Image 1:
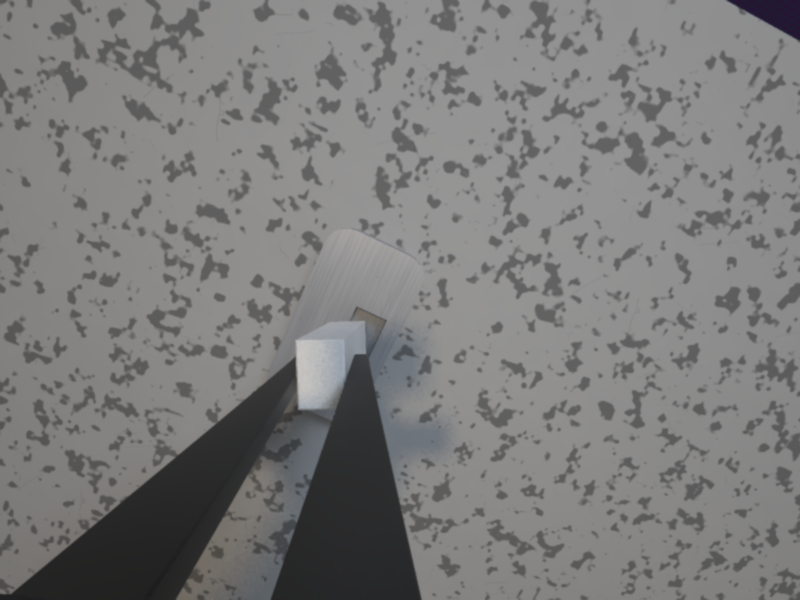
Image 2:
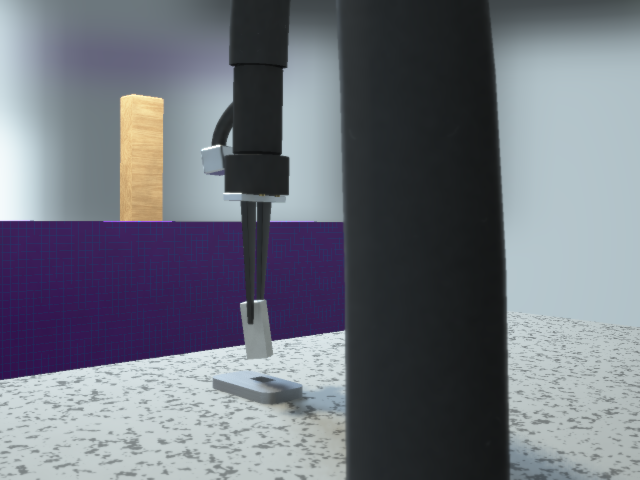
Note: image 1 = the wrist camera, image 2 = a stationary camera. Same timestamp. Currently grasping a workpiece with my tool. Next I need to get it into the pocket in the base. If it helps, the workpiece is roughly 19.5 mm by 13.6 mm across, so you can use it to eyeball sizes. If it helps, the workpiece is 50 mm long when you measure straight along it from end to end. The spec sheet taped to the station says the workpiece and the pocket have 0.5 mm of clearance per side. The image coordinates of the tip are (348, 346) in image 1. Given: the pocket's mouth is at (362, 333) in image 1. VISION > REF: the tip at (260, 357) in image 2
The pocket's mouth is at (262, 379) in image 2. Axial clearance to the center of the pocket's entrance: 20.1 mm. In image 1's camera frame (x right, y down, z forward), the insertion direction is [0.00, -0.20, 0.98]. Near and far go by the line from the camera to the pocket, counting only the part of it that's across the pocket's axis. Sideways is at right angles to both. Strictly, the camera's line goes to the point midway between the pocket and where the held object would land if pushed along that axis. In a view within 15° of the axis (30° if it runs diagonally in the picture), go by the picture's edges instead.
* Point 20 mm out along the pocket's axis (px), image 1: (357, 347)
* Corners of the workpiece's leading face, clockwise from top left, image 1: (331, 323), (363, 322), (365, 369), (333, 369)
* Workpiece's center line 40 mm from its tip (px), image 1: (327, 367)
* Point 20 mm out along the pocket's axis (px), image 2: (262, 356)
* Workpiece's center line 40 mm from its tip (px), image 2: (254, 312)
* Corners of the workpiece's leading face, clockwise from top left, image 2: (247, 359), (253, 356), (272, 355), (267, 358)
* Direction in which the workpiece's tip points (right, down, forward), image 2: [0.13, 0.99, 0.02]
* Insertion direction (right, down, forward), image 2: [-0.02, 1.00, 0.04]
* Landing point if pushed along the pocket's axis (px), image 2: (260, 380)
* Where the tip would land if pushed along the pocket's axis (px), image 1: (354, 332)

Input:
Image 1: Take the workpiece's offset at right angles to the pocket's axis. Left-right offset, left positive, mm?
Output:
3.5 mm

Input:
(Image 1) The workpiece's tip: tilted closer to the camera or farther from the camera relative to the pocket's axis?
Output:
Farther

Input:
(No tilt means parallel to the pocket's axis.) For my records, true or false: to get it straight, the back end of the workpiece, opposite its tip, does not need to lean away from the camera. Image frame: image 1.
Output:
False

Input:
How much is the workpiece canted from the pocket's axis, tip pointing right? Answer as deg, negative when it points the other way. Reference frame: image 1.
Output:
5

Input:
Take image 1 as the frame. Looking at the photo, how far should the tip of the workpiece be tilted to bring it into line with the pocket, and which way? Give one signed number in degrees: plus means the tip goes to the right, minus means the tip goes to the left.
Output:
-5°

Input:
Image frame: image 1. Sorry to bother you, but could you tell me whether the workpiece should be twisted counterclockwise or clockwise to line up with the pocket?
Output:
Clockwise

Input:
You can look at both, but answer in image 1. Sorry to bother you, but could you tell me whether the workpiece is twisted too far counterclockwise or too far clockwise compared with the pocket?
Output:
Counterclockwise

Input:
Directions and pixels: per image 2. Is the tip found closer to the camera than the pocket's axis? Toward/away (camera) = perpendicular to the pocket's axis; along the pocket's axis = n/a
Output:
Yes
